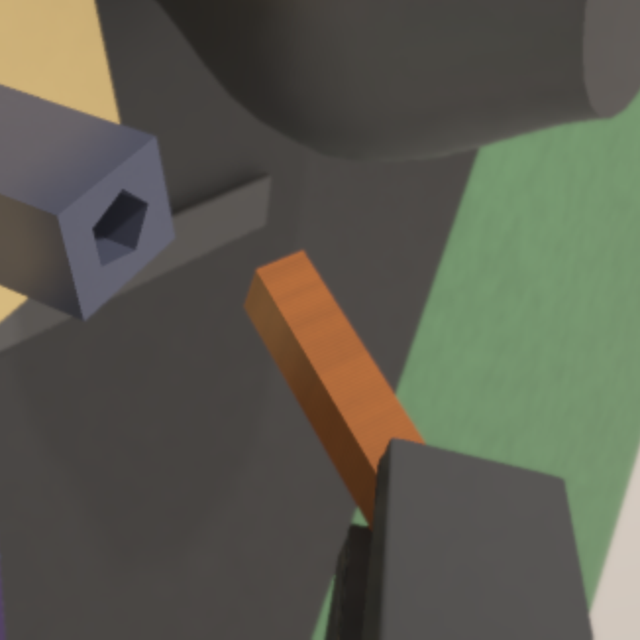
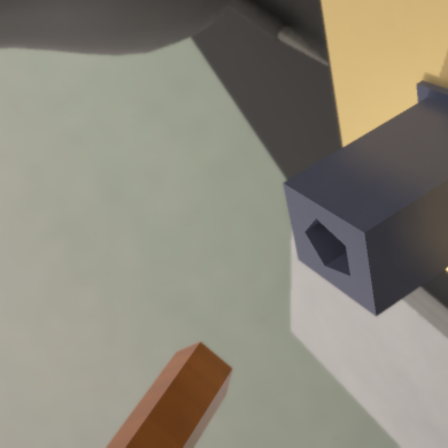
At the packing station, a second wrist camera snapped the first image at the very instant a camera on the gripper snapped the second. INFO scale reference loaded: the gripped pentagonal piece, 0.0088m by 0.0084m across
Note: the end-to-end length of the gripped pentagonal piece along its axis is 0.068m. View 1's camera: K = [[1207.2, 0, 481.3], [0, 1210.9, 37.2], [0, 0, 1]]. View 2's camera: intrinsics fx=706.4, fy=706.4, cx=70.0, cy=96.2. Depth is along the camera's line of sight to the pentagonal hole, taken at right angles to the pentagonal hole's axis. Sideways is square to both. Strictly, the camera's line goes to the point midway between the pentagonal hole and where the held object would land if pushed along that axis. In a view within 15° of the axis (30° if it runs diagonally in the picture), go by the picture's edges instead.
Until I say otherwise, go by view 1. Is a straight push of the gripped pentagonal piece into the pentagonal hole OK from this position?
Not yet. Swing the gripped pentagonal piece's back end 30° toward the top of the picture and 13° further from the camera, pivoting on its leading end. Turn it 15° anticlockwise, as seen from its back end. Shift the gripped pentagonal piece 1 mm toward the bottom of the picture and 5 mm further from the camera. Then slide it straight in.
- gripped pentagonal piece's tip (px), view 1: (280, 282)
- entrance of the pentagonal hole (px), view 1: (120, 227)
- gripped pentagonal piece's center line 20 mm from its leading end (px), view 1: (367, 425)
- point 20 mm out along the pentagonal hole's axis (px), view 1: (255, 278)
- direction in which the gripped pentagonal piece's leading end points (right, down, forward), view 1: [-0.53, -0.58, 0.62]
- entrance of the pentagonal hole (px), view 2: (327, 247)
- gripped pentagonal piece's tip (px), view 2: (205, 368)
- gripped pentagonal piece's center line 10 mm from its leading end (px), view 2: (171, 417)
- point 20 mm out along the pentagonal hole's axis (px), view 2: (221, 315)
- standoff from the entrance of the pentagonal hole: 26 mm
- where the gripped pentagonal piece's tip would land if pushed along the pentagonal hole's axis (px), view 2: (344, 276)
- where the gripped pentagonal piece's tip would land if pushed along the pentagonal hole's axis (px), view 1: (98, 213)
